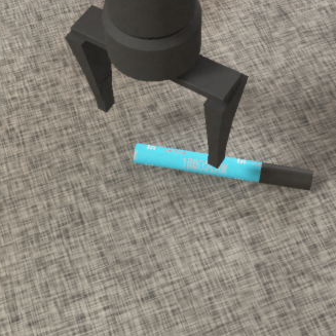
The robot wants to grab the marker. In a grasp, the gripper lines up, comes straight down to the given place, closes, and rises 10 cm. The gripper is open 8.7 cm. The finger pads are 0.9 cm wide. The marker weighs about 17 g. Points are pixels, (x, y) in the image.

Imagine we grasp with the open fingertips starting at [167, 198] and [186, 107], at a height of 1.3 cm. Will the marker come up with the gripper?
No.
